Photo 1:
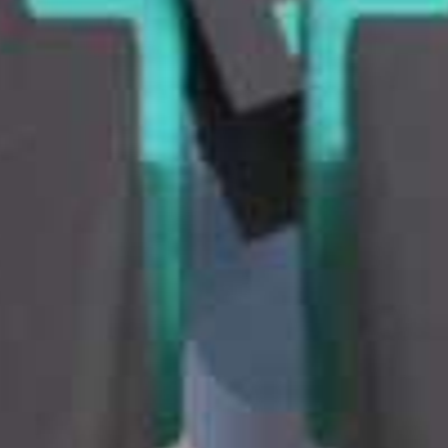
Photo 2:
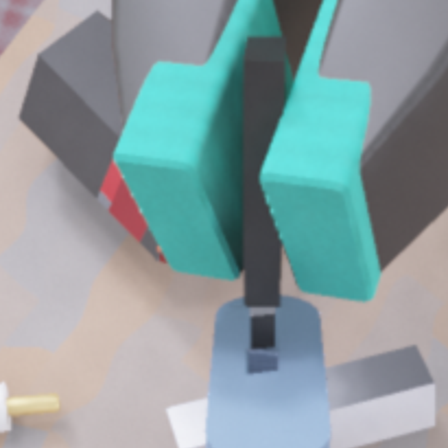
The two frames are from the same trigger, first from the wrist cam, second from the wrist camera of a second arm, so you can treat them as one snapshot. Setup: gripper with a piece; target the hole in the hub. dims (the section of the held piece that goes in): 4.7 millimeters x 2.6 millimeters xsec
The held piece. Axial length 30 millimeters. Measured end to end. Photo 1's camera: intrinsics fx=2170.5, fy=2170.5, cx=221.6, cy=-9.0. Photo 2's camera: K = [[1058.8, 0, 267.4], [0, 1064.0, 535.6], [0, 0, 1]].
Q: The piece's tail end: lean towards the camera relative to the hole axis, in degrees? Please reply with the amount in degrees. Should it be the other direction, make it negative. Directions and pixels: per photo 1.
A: 0

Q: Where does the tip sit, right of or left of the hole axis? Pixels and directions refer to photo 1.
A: right

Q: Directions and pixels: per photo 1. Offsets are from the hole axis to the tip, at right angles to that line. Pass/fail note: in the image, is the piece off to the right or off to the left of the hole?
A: Off to the right

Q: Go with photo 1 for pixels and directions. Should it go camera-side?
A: No.

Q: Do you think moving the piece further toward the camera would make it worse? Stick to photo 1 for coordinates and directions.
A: Yes

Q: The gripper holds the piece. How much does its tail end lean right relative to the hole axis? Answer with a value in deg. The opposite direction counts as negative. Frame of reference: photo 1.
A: -1

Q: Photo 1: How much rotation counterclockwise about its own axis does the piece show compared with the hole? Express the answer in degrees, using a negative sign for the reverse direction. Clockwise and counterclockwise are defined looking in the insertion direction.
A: -1
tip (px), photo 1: x=244, y=193
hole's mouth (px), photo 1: x=225, y=148
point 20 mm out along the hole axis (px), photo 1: x=221, y=33
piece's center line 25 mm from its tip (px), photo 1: x=238, y=49
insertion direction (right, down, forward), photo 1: [0.01, 0.39, 0.92]
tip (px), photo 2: x=263, y=341
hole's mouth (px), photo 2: x=262, y=361
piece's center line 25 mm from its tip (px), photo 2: x=265, y=101
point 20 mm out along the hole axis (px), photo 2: x=262, y=173
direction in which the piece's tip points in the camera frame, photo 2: [-0.01, 0.80, 0.60]
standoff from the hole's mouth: 1 mm
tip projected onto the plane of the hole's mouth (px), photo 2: x=263, y=346
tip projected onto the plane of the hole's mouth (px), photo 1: x=244, y=196
